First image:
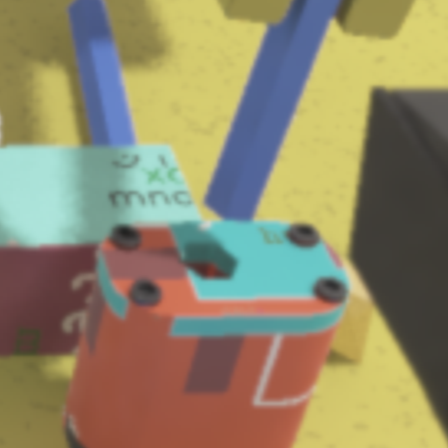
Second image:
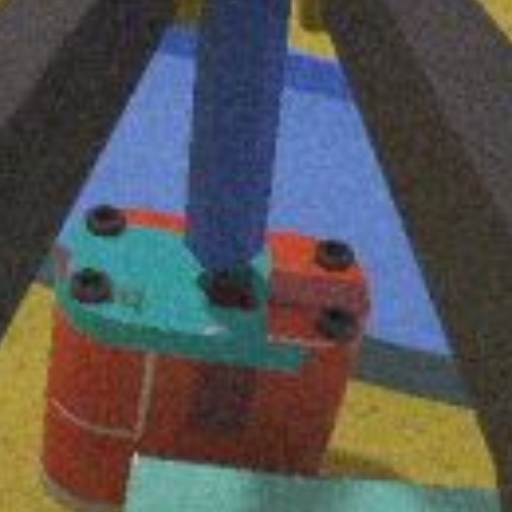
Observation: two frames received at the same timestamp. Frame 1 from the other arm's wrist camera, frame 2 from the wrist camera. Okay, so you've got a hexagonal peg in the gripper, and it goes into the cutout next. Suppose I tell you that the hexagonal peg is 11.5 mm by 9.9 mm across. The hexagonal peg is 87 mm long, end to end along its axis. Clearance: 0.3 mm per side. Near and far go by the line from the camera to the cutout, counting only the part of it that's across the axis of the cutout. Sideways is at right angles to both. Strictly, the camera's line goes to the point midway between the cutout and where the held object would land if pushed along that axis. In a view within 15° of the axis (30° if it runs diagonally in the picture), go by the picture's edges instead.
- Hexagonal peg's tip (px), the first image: (229, 206)
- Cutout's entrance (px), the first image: (209, 260)
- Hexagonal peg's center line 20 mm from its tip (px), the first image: (261, 121)
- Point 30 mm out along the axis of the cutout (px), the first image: (244, 137)
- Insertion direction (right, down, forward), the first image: [-0.06, 0.77, 0.63]
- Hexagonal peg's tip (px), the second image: (223, 248)
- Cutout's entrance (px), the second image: (234, 285)
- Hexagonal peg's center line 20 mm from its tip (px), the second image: (233, 135)
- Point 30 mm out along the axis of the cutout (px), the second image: (268, 122)
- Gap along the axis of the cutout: 10.2 mm
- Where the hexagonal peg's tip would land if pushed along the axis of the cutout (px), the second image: (213, 300)
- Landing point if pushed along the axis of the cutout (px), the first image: (217, 246)

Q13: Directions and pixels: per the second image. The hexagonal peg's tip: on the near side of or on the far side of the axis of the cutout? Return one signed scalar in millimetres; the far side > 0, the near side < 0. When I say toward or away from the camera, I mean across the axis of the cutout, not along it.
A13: -4.3

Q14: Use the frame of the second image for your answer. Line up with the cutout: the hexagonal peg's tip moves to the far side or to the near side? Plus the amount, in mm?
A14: Far side, 4.3 mm

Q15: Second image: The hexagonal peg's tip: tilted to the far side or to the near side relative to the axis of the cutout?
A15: Far side

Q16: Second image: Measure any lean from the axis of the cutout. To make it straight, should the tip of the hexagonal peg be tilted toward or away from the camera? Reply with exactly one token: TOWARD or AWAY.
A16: TOWARD

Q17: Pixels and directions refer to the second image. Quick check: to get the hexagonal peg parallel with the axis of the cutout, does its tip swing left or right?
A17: Left

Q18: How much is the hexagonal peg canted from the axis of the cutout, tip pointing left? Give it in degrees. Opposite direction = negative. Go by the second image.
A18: -4.7

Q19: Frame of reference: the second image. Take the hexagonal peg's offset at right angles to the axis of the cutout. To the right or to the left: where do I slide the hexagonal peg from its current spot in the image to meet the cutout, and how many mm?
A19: To the right, 2.6 mm

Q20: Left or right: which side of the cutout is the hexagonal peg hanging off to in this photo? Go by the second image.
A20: left
